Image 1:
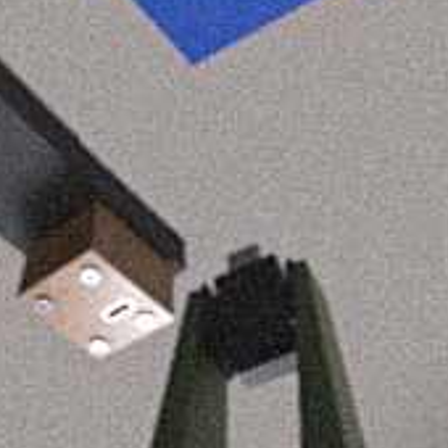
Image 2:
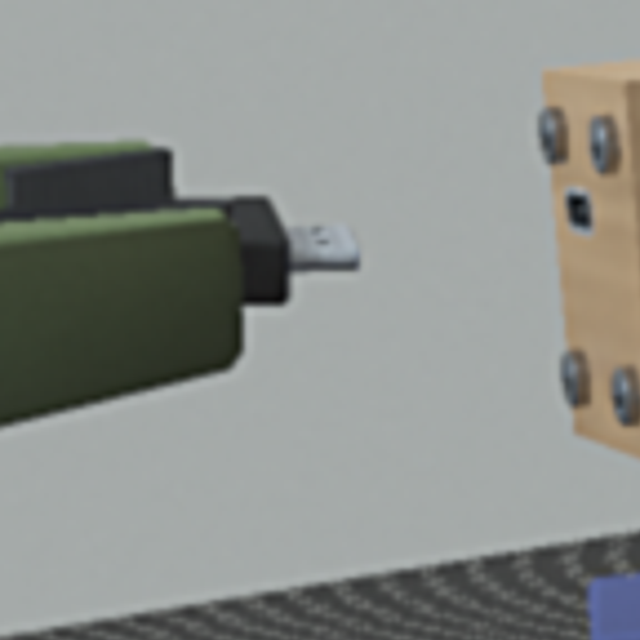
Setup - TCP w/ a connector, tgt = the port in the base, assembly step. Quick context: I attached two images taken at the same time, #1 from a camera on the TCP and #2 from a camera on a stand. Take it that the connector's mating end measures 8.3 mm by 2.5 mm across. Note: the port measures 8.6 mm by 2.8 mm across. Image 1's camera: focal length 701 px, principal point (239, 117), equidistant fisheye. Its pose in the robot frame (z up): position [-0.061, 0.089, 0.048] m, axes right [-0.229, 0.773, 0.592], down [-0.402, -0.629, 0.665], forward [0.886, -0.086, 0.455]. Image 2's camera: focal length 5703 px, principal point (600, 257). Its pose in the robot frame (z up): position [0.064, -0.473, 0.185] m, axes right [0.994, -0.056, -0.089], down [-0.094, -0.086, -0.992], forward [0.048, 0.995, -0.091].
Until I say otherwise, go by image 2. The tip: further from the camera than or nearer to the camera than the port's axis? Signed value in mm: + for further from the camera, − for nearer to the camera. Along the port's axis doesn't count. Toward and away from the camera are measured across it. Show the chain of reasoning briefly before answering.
Image 2: tip at (354, 247), port at (579, 211)
Image 1: tip at (242, 251), port at (118, 310)
Let g be the gap along the axis, d the offset away from image 2's camera, and s the offset downward in image 2
s ≈ 1.0 mm
In image 2 it looks 21.2 mm out along the axis: 0.97 g + 0.24 d = 21.2
In image 1 it looks -15.5 mm out along the axis: 0.73 g - 0.53 d - 0.43 s = -15.5
Solving: g = 11.1 mm, d = 43.7 mm
=> 43.7
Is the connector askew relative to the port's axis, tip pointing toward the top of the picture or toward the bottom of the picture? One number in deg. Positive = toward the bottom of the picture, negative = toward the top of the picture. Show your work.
Tip at (354, 247)
10 mm back along its center line: (248, 251)
If it were straight, that would be at (249, 259)
The difference has a component of 8.2 px toward the top of the picture
At about 10.78 px/mm, that's 8.2 / 10.78 = 0.8 mm
Its back end leans asin(0.8 / 10) = 5° that way, so its tip points toward the bottom of the picture
=> 5
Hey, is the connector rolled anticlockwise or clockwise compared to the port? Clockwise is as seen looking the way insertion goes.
clockwise
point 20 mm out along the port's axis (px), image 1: (114, 368)
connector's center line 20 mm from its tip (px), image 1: (259, 316)
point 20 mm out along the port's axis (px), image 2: (353, 236)
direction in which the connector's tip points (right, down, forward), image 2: [0.98, -0.03, 0.19]
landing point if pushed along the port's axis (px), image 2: (469, 234)
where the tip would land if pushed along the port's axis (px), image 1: (239, 220)
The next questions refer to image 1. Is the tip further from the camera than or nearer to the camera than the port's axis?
nearer
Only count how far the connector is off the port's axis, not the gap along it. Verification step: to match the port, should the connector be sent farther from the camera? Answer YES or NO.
YES
